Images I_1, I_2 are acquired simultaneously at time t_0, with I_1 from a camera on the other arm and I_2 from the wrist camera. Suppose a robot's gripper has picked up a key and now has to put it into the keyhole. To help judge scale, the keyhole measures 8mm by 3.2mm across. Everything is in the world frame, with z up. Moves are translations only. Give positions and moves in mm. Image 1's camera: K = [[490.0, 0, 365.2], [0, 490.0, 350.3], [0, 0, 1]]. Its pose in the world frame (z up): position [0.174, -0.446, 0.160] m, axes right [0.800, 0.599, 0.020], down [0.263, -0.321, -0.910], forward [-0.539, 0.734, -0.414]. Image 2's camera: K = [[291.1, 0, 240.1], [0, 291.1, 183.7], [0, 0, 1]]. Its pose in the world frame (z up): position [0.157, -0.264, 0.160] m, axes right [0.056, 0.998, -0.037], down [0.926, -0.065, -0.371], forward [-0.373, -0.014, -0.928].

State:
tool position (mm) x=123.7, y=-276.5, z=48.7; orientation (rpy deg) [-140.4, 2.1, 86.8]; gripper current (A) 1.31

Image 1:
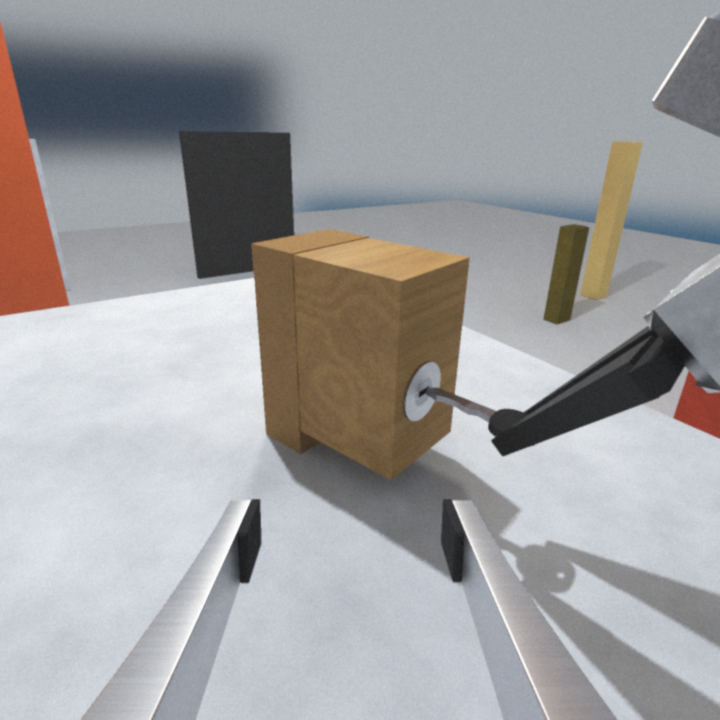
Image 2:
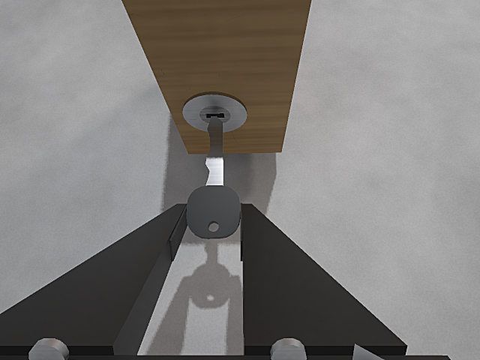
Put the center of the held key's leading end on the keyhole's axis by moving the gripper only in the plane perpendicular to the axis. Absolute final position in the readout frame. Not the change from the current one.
x=123.7, y=-276.2, z=47.3
